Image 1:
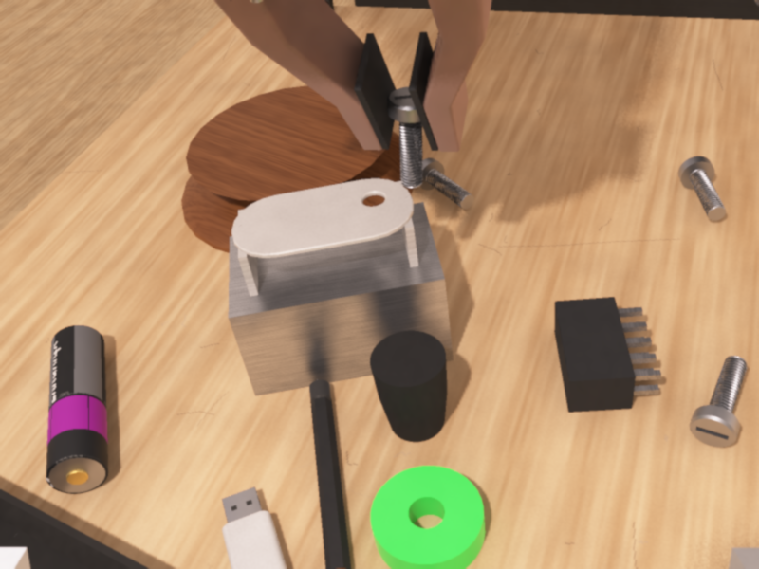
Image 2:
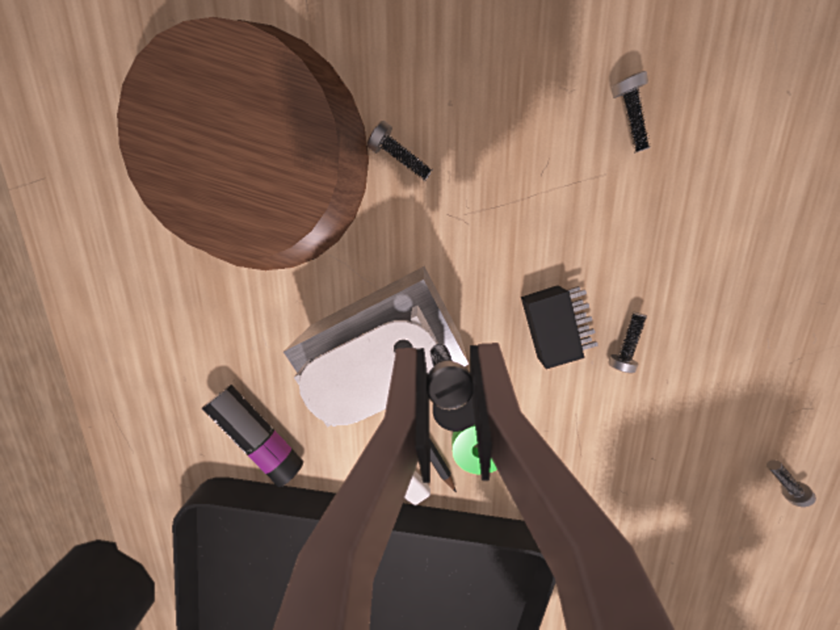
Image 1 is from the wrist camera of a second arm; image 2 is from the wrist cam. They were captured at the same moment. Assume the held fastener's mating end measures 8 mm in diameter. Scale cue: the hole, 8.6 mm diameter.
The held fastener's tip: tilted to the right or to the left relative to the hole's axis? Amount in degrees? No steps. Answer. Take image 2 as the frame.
4 deg left

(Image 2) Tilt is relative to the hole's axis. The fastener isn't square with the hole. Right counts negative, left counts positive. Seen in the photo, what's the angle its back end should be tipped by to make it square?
4°

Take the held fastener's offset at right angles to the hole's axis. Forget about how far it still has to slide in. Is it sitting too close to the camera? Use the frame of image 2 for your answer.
Yes

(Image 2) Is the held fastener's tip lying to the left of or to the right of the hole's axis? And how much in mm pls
15.2 mm right

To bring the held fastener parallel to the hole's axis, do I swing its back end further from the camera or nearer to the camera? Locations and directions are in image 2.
further

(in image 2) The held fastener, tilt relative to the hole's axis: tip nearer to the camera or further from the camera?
further
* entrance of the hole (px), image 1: (373, 198)
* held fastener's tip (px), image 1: (412, 182)
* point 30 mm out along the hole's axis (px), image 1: (361, 128)
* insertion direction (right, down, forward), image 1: [0.13, 0.74, 0.66]
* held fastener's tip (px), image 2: (439, 352)
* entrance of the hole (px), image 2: (403, 349)
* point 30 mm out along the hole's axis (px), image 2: (397, 380)
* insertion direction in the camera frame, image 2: [0.02, -0.28, 0.96]
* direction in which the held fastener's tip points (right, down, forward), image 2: [-0.06, -0.24, 0.97]
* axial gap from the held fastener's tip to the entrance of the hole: 7.9 mm
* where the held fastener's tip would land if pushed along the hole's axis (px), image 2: (438, 345)
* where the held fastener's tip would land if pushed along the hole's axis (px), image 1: (414, 200)

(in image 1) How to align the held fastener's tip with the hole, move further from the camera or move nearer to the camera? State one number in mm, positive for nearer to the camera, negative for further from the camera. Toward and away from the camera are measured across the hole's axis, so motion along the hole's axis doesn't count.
-4.7

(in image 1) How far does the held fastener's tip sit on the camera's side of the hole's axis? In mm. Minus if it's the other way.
+4.7
